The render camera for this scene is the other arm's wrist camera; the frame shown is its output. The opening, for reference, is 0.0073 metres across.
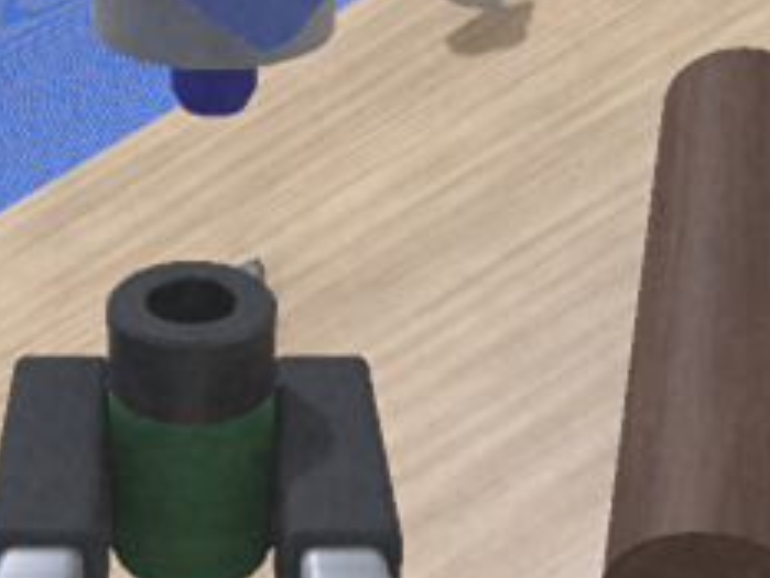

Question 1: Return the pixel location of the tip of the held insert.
(213, 104)
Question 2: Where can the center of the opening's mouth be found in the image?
(191, 299)
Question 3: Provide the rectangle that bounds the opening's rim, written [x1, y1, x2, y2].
[145, 276, 237, 322]
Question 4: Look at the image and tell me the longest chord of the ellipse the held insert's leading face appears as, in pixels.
65 px
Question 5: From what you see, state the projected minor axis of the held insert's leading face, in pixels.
26 px
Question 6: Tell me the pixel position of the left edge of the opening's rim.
(145, 298)
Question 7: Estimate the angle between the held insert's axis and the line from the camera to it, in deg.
66°
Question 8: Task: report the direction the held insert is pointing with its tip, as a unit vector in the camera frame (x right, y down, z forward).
[0.01, 0.90, 0.44]
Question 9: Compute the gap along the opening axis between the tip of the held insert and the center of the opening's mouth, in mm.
16.8 mm
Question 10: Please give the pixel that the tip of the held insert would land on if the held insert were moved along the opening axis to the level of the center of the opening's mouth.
(212, 302)
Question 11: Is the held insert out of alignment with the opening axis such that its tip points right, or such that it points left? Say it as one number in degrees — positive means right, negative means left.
0
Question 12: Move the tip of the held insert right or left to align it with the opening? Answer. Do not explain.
Left
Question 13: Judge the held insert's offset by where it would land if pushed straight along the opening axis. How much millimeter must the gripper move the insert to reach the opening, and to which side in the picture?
1.6 mm to the left
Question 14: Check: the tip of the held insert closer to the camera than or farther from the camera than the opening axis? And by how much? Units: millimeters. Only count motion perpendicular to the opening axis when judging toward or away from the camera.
Closer, 0.5 mm
